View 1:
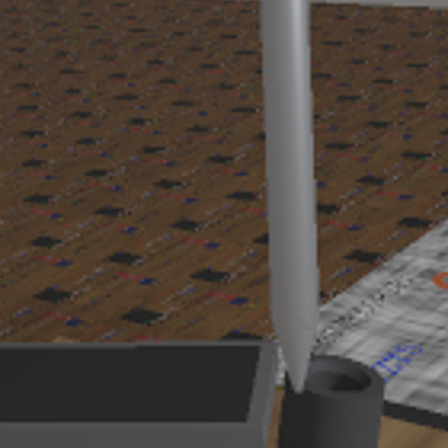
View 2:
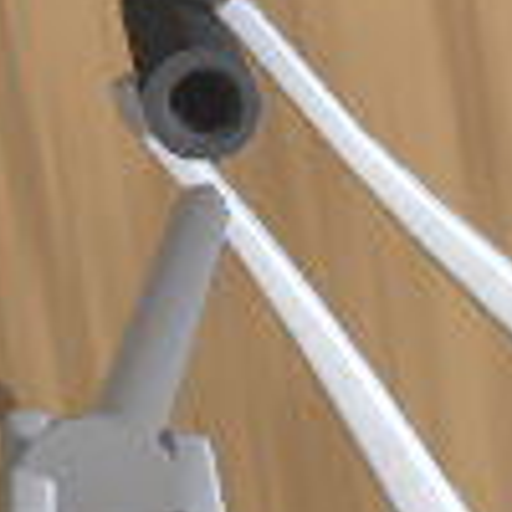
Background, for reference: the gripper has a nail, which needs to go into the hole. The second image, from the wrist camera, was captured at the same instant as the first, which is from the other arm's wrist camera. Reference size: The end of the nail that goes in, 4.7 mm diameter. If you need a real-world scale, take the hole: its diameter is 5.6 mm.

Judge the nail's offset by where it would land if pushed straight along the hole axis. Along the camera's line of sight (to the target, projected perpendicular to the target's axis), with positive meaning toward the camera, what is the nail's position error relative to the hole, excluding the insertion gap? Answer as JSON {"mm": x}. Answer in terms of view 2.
{"mm": -7.0}

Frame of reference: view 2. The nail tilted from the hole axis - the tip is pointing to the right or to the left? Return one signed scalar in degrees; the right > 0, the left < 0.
11

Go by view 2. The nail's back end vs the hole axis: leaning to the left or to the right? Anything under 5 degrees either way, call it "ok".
Left

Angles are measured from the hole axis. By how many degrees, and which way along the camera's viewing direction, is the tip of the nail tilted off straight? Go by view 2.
5° away from the camera

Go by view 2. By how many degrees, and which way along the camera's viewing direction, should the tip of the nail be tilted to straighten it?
5° toward the camera
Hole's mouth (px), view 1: (335, 376)
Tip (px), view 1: (298, 391)
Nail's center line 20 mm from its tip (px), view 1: (290, 188)
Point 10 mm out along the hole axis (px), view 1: (347, 283)
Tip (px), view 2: (210, 186)
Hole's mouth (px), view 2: (202, 105)
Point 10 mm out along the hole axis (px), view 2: (213, 141)
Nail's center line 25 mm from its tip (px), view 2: (175, 285)
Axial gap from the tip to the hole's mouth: 0.6 mm
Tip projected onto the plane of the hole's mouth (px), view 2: (209, 184)
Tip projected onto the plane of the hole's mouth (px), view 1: (297, 396)

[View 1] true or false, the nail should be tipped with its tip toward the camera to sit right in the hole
false

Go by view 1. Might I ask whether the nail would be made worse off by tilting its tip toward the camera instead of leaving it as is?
Yes
